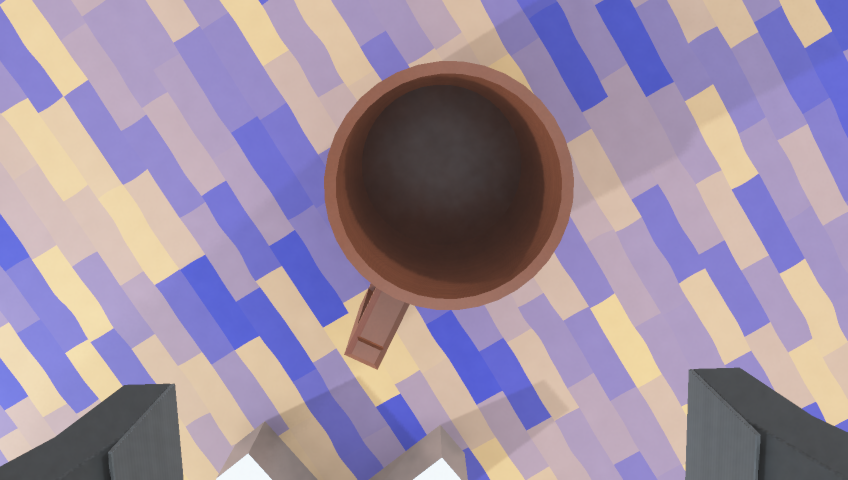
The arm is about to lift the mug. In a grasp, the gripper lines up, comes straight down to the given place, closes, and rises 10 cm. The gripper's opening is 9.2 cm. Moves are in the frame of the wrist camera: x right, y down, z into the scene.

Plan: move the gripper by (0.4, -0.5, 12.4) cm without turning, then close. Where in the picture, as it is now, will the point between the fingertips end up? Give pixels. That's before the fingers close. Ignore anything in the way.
(441, 328)

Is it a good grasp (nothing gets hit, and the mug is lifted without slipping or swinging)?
Yes
